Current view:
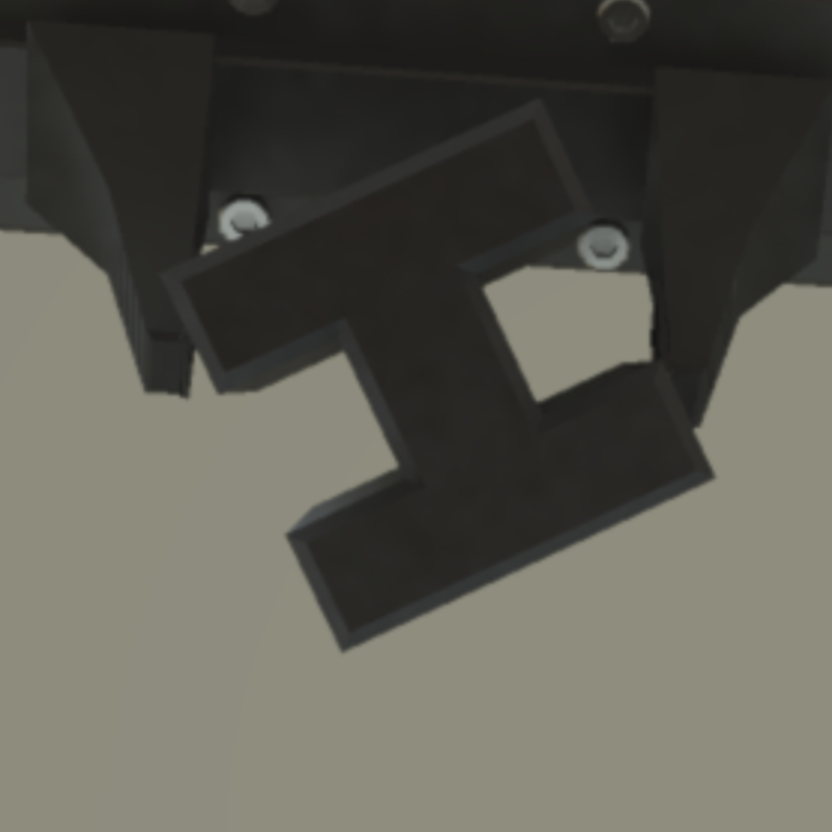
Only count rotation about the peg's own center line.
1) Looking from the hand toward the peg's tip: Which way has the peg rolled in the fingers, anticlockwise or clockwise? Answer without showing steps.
Clockwise

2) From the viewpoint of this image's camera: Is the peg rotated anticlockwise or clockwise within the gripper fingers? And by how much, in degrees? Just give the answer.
Anticlockwise, 28 deg

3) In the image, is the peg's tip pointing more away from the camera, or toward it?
Toward

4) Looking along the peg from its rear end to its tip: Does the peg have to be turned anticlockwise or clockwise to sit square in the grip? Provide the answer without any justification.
Anticlockwise

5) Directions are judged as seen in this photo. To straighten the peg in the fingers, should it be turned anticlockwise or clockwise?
Clockwise
